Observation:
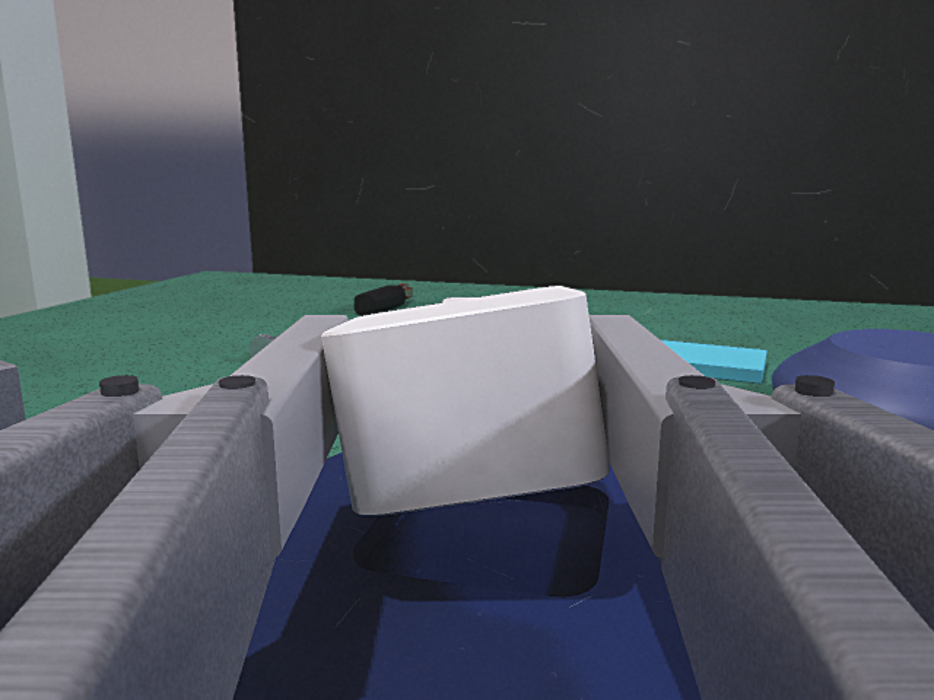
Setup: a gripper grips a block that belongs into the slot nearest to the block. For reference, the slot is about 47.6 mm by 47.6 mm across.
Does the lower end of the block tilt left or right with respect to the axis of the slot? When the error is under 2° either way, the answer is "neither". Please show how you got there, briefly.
Lower end at (480, 465)
30 mm back along its center line: (456, 313)
If it were straight, that would be at (481, 314)
The difference has a component of 25.3 px left
At about 5.33 px/mm, that's 25.3 / 5.33 = 4.7 mm
Its back end leans asin(4.7 / 30) = 9° that way, so its lower end points right
Final answer: Right
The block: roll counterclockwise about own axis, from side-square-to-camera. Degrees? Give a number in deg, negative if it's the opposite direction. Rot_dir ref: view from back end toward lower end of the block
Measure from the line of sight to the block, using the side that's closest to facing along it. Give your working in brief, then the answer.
Across its lower end, its midline runs from (368, 481) to (592, 448)
Square to the camera, that would run from (368, 483) to (592, 447)
So it's rolled about 2° clockwise
Final answer: -2
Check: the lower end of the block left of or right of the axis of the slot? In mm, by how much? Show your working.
Lower end at (480, 465), slot at (489, 522)
Gap along the axis ≈ 16.2 mm
Pushed straight in, it lands at (480, 540)
Its miss has a component of 9.4 px left
Scale that way ≈ 4.88 px/mm
Offset = 9.4 / 4.88 = 1.9 mm
Final answer: Left, 1.9 mm
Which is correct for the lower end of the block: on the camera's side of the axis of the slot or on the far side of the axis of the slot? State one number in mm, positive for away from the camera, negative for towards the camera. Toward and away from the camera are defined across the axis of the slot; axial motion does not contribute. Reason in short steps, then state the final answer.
Lower end at (480, 465), slot at (489, 522)
Gap along the axis ≈ 16.2 mm
Pushed straight in, it lands at (480, 540)
Its miss has a component of 17.4 px towards the camera
Scale that way ≈ 2.37 px/mm
Offset = 17.4 / 2.37 = 7.3 mm
Final answer: -7.3
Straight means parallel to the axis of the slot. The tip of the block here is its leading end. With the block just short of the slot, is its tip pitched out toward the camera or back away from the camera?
Out toward the camera
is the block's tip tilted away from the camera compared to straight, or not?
no
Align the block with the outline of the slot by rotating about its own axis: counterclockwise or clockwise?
Clockwise
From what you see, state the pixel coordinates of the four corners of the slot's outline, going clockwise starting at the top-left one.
(416, 467), (611, 487), (595, 602), (338, 566)
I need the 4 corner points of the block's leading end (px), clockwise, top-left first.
(382, 453), (577, 424), (614, 481), (349, 520)
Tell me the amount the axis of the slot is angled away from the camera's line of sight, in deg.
62°
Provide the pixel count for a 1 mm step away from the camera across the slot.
2.3
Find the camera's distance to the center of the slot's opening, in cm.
16.0 cm
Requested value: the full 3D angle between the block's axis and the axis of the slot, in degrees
12°
